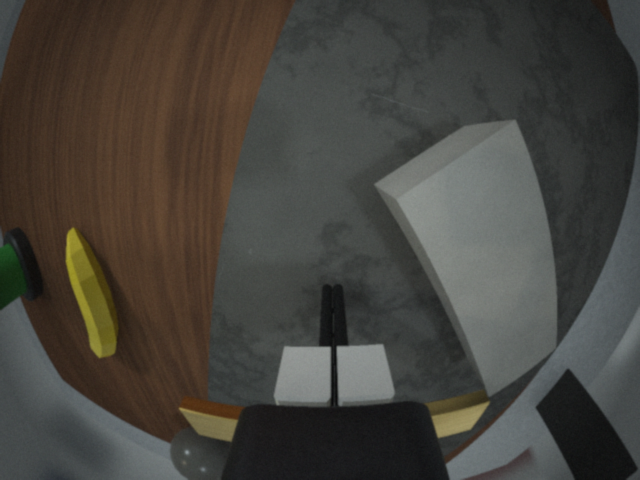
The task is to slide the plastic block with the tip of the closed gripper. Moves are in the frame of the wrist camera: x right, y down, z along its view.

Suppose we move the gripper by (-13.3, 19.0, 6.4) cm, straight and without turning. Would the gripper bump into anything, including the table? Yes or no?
Yes
